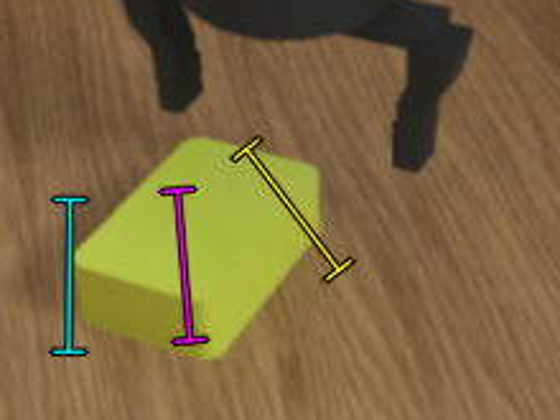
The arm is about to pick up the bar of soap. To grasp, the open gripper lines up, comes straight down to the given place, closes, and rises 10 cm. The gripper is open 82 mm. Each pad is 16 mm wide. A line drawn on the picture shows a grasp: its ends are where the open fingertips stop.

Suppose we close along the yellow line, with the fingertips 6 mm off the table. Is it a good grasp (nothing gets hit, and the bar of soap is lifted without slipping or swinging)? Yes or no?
No
